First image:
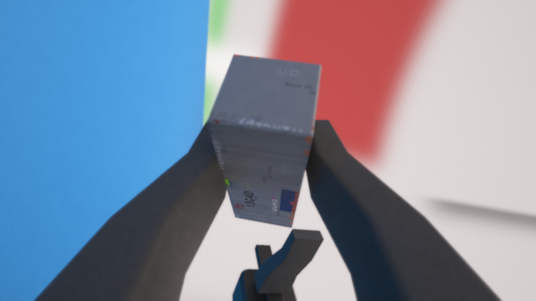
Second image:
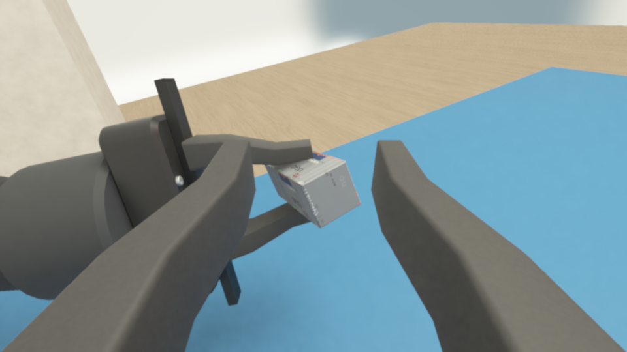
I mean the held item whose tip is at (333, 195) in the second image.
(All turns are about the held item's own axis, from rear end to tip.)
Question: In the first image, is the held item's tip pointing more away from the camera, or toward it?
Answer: Away
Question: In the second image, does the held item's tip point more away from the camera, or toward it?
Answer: Toward
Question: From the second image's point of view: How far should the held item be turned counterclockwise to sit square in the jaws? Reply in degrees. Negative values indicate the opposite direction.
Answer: -11
